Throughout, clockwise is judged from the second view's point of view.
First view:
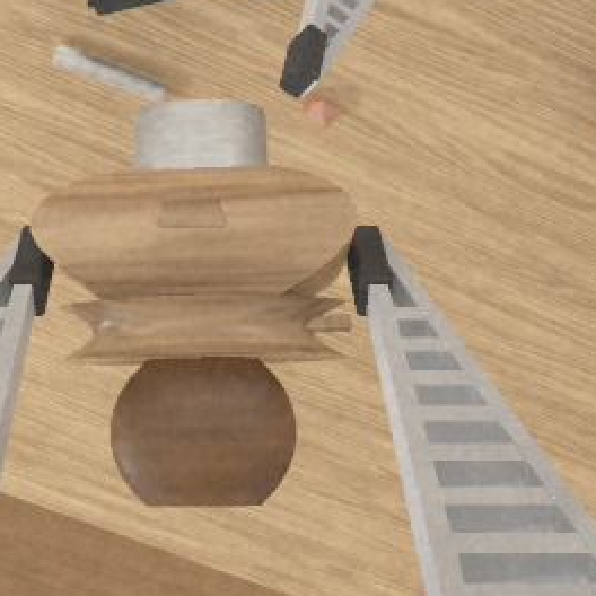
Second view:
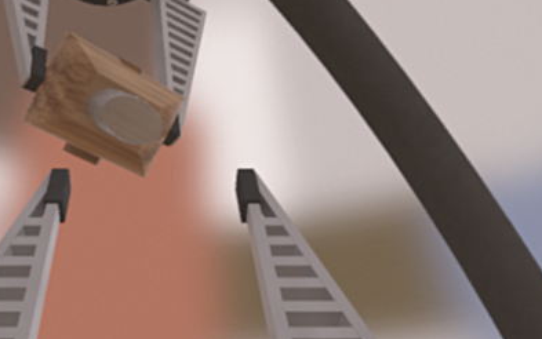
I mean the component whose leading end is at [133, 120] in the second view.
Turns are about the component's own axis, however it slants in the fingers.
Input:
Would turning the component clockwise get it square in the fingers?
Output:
No
